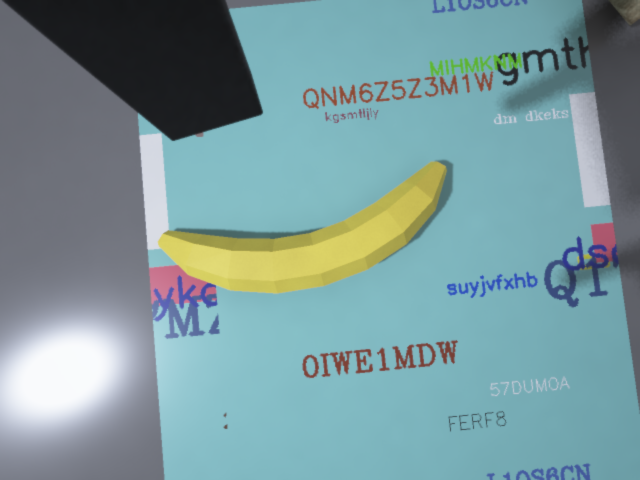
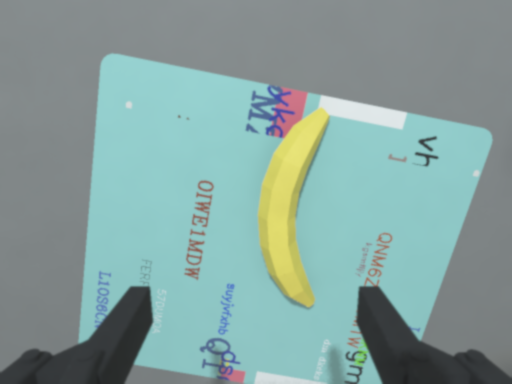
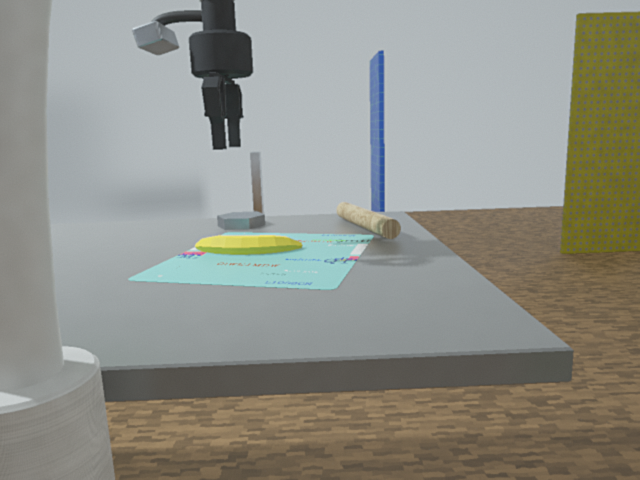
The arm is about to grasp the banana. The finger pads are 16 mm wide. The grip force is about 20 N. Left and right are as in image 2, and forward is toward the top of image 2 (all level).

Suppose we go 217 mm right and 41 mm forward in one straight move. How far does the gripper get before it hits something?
All the way
